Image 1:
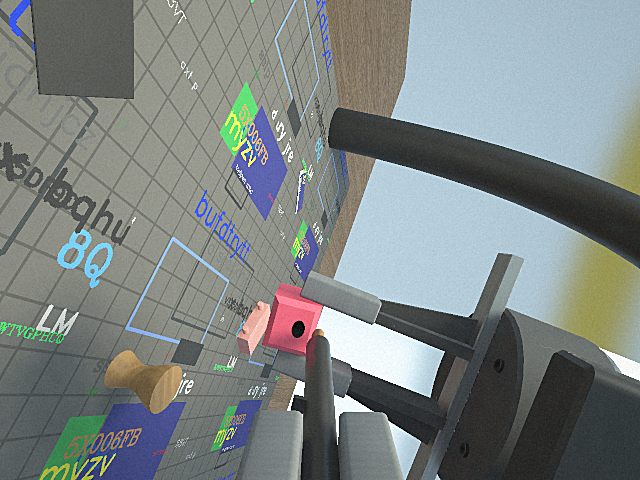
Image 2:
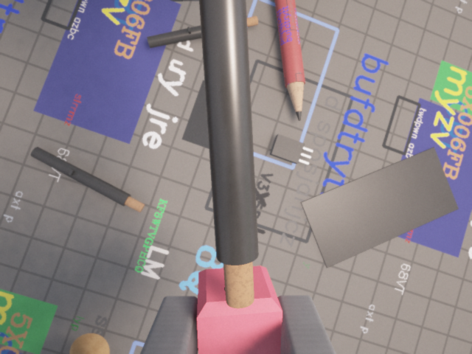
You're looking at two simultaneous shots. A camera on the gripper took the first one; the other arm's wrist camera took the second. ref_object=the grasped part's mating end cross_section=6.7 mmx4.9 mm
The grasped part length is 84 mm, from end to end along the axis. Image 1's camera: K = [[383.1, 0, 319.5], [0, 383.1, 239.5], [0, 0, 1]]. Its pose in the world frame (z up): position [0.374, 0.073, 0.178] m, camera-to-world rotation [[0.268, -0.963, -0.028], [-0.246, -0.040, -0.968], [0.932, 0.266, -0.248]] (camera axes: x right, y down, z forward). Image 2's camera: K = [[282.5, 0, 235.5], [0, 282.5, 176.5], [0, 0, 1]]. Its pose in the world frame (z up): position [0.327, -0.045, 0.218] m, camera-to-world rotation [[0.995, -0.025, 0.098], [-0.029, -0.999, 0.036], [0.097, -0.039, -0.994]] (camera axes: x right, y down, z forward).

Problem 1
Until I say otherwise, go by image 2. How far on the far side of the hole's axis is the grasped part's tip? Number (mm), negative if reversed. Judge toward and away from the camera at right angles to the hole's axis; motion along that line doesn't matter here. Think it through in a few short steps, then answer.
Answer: Image 2: tip at (240, 301), hole at (237, 288)
Image 1: tip at (317, 336), hole at (298, 329)
Let g be the gap along the axis, d the offset away from image 2's camera, and s the offset to the right in image 2
s ≈ 0.8 mm
In image 2 it looks -2.9 mm out along the axis: 0.81 g + 0.58 d = -2.9
In image 1 it looks 7.8 mm across the axis (right is positive): -0.96 d + 0.27 s = 7.8
Solving: g = 2.1 mm, d = -7.9 mm
=> -7.9
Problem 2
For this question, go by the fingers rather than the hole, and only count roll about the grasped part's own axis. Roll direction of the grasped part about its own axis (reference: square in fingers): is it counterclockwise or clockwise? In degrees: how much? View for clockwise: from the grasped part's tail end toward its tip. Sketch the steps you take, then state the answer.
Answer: Across its tip, its midline runs from (226, 303) to (254, 299)
Square in the fingers, that would run from (226, 305) to (253, 297)
So it's rolled about 14° clockwise
=> clockwise, 14 deg
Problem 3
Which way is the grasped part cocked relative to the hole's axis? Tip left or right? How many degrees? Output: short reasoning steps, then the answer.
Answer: Tip at (240, 301)
50 mm back along its center line: (227, 78)
If it were straight, that would be at (241, 78)
The difference has a component of 14.0 px left
At about 5.2 px/mm, that's 14.0 / 5.2 = 2.7 mm
Its tail end leans asin(2.7 / 50) = 3° that way, so its tip points right
=> right, 3 deg
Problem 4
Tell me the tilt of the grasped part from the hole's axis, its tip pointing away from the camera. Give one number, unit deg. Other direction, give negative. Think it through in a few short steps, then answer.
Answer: Tip at (240, 301)
50 mm back along its center line: (227, 78)
If it were straight, that would be at (241, 78)
The difference has a component of 0.1 px towards the camera
At about 0.48 px/mm, that's 0.1 / 0.48 = 0.2 mm
Its tail end leans asin(0.2 / 50) = 0° that way
=> 0
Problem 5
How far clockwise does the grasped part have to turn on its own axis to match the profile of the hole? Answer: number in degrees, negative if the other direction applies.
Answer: 1
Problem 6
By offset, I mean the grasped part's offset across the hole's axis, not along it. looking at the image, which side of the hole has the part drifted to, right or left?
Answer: right
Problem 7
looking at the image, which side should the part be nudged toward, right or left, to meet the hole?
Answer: left
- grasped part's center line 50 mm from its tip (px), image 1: (318, 402)
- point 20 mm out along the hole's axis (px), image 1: (296, 345)
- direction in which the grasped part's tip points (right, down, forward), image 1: [-0.01, -0.09, 1.00]
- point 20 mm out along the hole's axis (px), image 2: (237, 217)
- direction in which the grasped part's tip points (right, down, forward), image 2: [0.05, 0.97, 0.25]
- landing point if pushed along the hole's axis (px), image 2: (240, 309)
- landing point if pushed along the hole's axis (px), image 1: (317, 334)
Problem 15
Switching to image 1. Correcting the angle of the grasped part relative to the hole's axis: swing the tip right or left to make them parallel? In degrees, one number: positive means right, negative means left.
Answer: -1
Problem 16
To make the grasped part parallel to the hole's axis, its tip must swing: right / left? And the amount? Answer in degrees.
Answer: left, 1 deg
